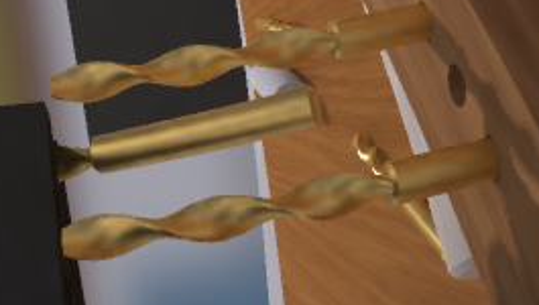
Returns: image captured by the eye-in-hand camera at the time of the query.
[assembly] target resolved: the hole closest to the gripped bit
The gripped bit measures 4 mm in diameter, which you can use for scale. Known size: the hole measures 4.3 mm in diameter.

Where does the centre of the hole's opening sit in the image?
(456, 85)
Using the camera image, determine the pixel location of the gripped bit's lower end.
(317, 105)
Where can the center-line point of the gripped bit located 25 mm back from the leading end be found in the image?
(78, 159)
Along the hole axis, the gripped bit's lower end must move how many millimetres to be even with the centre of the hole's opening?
14.0 mm
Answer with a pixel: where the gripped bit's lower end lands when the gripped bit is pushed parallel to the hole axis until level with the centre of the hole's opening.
(451, 76)
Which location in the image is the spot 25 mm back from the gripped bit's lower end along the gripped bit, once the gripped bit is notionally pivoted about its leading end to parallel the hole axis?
(52, 149)
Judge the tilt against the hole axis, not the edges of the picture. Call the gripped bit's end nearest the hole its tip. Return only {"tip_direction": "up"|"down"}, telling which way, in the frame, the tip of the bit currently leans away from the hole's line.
{"tip_direction": "up"}
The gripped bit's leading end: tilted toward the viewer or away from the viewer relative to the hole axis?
Toward
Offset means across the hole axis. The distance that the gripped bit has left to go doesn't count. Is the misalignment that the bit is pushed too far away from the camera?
Yes
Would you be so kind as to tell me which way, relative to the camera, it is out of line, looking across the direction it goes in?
Away from the camera
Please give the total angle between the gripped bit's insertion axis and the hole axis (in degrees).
21 degrees
